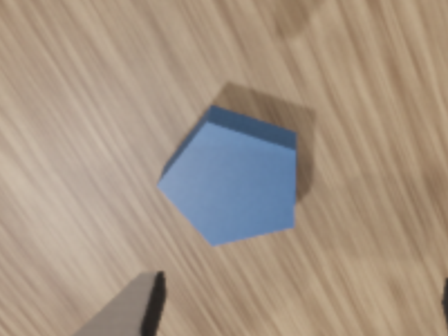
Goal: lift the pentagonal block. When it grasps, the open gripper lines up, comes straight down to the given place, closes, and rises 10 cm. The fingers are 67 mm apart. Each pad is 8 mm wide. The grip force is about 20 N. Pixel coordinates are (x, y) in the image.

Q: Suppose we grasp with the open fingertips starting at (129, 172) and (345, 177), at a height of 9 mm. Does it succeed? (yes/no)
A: yes
